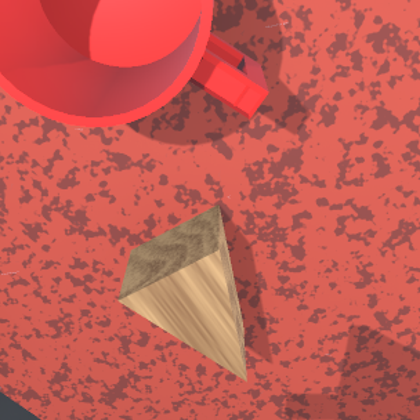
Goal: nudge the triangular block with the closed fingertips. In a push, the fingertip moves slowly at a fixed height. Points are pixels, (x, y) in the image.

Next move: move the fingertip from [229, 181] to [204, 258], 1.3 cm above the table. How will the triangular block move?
It slides along with almost no turn.
